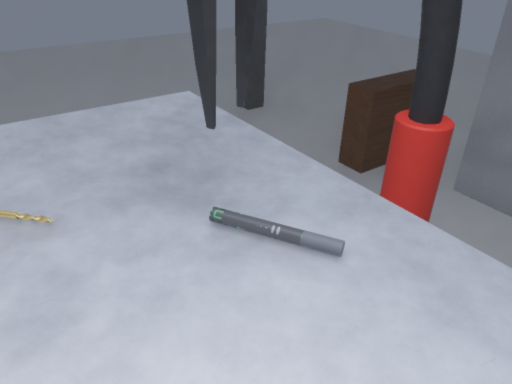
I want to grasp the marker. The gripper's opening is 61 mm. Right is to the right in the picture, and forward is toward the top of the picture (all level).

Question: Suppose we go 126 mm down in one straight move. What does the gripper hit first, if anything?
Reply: The table
